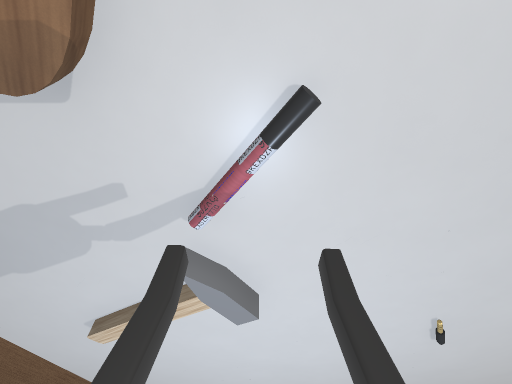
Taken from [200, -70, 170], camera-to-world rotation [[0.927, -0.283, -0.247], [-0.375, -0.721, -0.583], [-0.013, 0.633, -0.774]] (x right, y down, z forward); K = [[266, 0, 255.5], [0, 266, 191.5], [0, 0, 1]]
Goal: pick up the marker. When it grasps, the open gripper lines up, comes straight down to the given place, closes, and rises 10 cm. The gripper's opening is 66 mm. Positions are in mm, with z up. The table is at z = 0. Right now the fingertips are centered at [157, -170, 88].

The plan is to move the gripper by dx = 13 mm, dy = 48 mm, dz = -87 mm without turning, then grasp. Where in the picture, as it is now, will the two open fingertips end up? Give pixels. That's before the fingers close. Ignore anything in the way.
[194, 94] and [298, 96]

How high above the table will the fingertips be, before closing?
1 mm

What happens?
A finger hits the marker on the way in.

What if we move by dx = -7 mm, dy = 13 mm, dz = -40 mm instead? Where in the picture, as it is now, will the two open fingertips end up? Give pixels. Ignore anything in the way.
[179, 189] and [290, 191]
